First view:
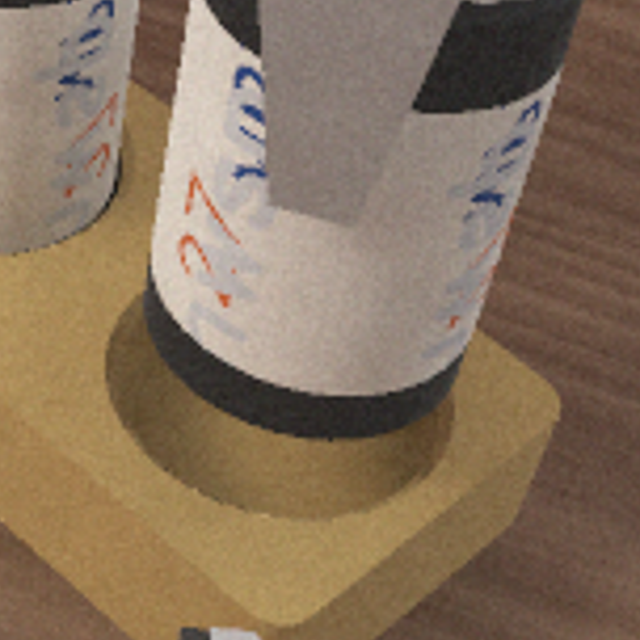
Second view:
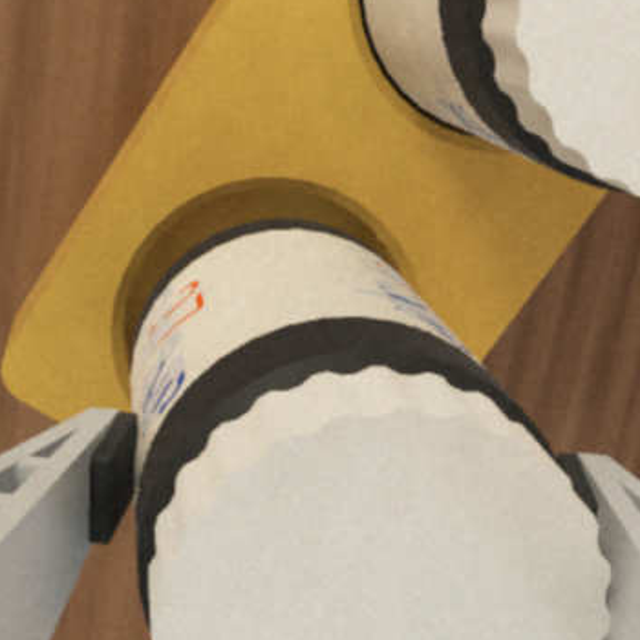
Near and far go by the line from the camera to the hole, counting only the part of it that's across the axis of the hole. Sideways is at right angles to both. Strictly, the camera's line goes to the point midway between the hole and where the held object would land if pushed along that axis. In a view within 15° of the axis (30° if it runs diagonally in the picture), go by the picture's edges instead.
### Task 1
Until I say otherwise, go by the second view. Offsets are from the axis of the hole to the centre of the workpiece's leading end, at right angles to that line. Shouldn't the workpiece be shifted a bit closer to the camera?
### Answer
Yes
